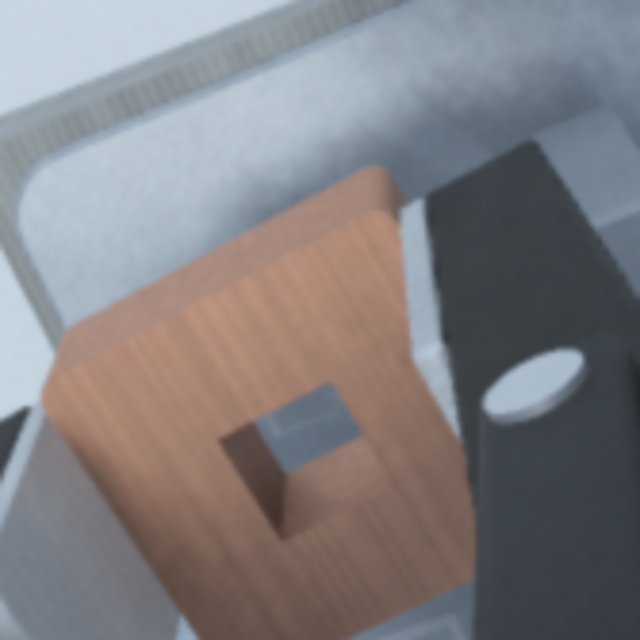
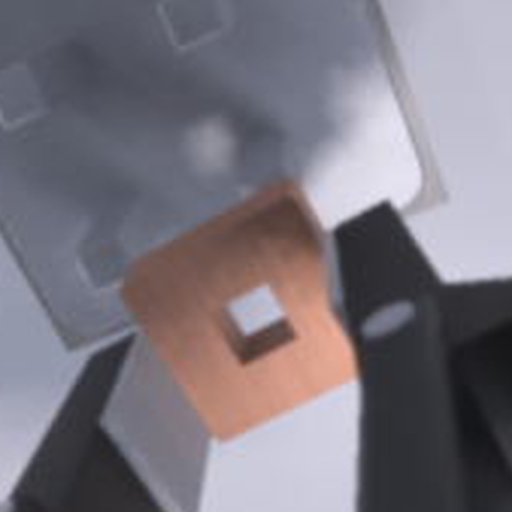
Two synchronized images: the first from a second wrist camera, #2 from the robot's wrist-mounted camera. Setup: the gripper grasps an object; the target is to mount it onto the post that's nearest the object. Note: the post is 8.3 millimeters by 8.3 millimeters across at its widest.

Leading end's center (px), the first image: (308, 400)
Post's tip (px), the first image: (299, 384)
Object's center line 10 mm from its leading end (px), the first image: (306, 455)
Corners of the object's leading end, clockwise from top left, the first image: (56, 332), (382, 157), (553, 465), (242, 617)
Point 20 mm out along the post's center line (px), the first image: (292, 479)
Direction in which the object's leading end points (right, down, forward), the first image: [0.00, -0.40, 0.92]
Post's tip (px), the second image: (269, 199)
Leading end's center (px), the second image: (257, 297)
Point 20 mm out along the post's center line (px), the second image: (266, 235)
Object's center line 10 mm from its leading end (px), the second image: (254, 323)
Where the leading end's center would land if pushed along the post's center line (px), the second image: (262, 246)
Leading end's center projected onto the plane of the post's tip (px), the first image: (314, 296)

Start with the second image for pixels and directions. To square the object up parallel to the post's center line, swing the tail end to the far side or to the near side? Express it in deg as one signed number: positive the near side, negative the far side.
-0.6

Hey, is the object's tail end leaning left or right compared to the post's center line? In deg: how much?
0.2 degrees left

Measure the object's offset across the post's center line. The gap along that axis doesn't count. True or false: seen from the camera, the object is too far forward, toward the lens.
False

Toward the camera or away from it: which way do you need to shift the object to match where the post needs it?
Toward

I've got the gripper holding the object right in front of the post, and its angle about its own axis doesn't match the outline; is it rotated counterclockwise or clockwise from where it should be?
It's rotated 6.1° counterclockwise from where it should be.

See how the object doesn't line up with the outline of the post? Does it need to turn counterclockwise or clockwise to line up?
clockwise
